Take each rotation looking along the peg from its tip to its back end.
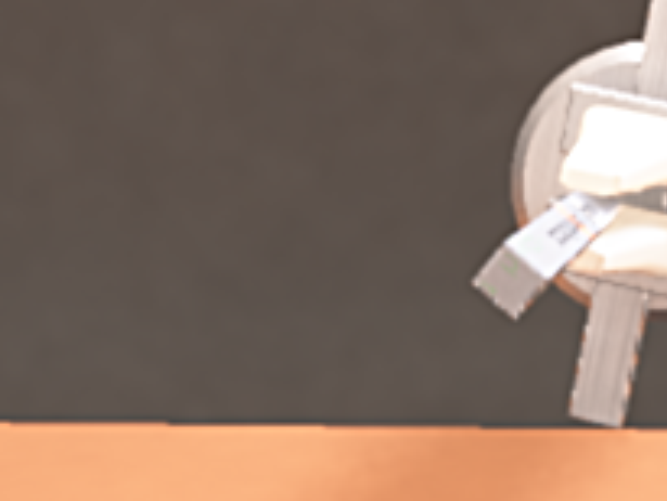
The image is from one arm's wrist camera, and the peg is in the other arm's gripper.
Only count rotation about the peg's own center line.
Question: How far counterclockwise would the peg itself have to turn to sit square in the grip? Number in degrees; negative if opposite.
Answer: 28.8
